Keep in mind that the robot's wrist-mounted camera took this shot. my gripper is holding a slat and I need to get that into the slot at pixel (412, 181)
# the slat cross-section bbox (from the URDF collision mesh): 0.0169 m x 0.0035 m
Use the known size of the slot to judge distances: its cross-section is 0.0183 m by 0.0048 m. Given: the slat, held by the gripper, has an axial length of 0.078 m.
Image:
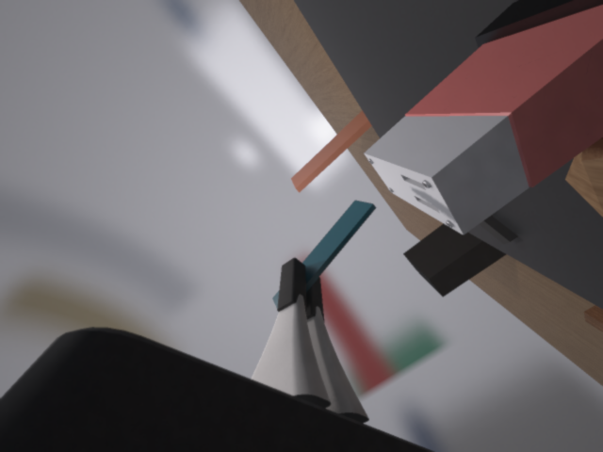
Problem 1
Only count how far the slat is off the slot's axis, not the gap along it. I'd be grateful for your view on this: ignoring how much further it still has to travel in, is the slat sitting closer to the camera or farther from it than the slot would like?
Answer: farther

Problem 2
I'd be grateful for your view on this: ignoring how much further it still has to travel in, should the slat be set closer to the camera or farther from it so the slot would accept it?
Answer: closer

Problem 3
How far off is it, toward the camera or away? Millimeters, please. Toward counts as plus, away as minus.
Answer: -11 mm

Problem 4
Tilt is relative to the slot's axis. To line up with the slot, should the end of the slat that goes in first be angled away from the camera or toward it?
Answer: toward

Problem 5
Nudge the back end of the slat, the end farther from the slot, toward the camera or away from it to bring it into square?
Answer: Away from it

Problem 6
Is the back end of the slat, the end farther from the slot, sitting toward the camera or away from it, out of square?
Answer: Toward the camera

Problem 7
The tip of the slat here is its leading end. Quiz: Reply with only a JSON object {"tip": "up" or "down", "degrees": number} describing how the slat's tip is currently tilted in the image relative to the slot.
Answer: {"tip": "up", "degrees": 10}

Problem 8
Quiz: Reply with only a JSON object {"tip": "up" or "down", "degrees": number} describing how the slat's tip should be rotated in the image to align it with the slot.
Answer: {"tip": "down", "degrees": 10}

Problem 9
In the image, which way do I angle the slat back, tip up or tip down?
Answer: Tip down

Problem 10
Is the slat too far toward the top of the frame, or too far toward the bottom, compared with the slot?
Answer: Too far toward the top
